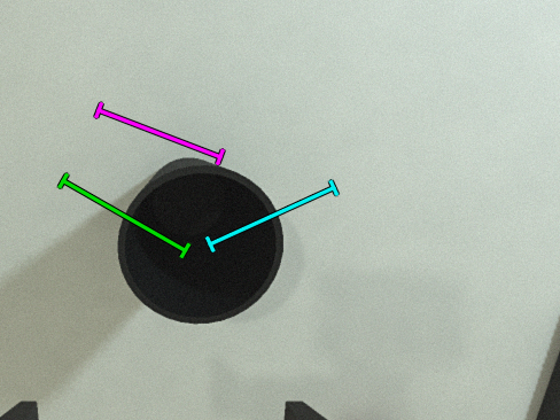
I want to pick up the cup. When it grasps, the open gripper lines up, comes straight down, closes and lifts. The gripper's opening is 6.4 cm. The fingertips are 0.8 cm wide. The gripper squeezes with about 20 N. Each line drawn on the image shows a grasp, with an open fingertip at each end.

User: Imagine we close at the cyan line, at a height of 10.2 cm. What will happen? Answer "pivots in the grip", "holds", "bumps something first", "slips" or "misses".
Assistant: holds
